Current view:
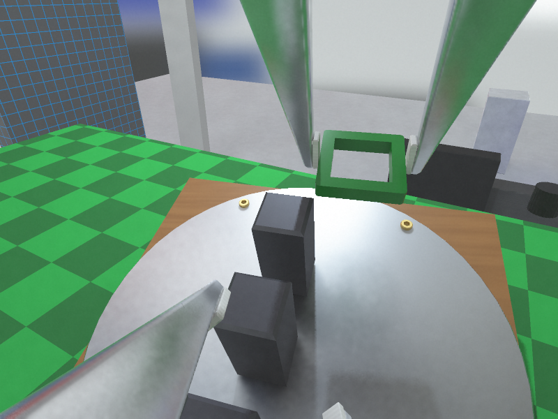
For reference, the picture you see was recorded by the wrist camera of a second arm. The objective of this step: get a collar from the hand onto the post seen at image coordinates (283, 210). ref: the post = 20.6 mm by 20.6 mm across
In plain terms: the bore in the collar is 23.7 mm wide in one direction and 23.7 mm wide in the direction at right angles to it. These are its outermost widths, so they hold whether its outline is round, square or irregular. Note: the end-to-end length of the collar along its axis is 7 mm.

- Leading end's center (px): (360, 170)
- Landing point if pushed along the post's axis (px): (359, 174)

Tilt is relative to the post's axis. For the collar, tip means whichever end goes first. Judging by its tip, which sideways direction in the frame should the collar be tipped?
Right

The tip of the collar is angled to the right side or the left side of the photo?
It is angled to the left side.

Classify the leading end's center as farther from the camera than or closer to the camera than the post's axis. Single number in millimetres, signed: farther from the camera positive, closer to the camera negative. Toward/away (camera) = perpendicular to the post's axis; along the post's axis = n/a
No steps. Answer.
21

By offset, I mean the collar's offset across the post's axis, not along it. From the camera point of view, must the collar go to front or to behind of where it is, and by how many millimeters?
To front, 21 mm
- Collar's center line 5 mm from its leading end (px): (361, 161)
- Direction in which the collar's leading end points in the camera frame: [0.06, 0.64, 0.77]

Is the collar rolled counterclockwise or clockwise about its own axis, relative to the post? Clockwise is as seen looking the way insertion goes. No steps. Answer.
Counterclockwise

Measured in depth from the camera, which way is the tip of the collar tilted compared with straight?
Away from the camera

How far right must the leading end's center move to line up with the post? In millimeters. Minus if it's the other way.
-31
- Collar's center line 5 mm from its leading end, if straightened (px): (361, 161)

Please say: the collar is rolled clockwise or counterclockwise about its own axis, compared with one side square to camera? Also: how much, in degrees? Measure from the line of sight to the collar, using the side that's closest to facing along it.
Counterclockwise, 4 degrees
